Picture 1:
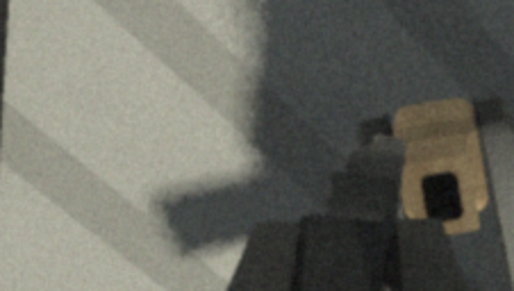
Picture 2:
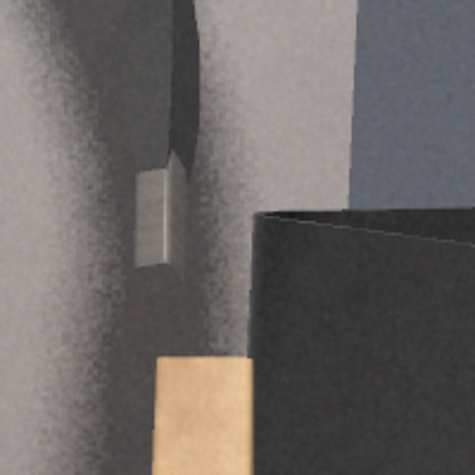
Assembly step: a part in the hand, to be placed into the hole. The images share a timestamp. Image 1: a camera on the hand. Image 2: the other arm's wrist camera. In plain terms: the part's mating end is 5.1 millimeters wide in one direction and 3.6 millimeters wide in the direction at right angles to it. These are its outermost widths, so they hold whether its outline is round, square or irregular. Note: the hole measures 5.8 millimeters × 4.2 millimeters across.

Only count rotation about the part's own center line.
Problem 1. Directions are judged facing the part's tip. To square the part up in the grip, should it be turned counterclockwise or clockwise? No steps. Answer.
Clockwise
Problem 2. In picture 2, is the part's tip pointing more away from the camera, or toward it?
Toward
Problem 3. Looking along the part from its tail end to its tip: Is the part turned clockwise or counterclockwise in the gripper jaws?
Clockwise
